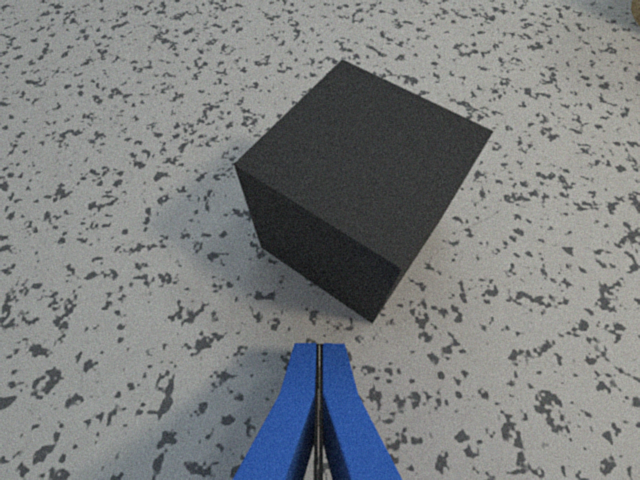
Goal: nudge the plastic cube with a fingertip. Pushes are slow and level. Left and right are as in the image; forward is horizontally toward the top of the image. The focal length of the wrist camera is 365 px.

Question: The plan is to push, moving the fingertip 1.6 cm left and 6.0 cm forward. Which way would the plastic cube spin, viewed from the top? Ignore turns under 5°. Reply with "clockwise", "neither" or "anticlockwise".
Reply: clockwise

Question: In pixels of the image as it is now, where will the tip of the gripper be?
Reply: (274, 182)

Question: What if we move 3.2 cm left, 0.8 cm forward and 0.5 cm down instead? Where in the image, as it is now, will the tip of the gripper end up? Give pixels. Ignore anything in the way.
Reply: (210, 337)

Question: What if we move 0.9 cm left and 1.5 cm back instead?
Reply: (284, 428)
